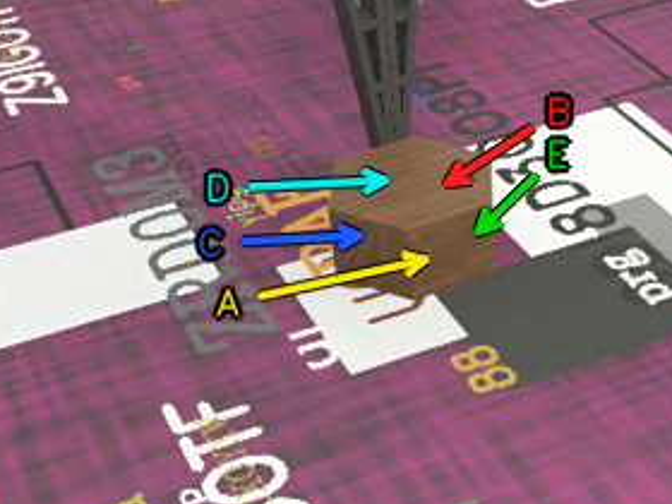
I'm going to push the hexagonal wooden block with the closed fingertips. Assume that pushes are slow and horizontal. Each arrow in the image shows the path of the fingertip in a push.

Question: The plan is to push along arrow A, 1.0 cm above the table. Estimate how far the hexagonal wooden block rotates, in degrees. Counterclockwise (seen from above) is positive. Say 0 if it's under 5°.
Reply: 28
